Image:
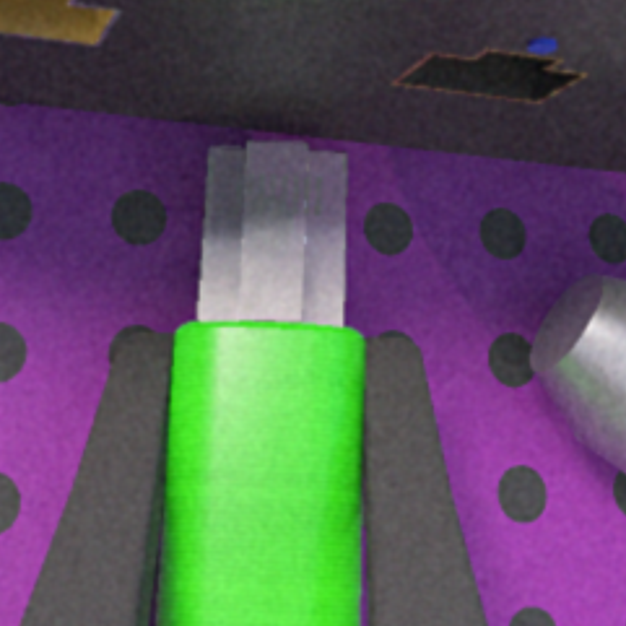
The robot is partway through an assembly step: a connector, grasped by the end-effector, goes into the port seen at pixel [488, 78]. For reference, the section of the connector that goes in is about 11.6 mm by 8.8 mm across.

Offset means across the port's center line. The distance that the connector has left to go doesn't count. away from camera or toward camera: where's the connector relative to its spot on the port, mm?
away from camera, 14.2 mm
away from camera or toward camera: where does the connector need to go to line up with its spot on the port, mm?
toward camera, 14.2 mm
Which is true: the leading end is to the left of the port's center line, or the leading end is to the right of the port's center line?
left
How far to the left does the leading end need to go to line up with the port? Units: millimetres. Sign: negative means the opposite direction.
-16.9
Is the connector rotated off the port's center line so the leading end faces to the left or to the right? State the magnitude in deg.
right, 1°
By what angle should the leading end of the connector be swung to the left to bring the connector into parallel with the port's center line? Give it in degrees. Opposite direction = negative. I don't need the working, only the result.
1
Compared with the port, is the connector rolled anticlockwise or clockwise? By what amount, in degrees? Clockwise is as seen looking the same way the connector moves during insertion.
anticlockwise, 19°
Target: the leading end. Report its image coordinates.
(278,158)
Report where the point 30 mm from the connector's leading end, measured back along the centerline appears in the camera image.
(262,528)
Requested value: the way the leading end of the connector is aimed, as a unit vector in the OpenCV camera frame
[0.04, -0.93, 0.37]
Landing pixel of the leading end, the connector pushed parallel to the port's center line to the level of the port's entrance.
(279,130)
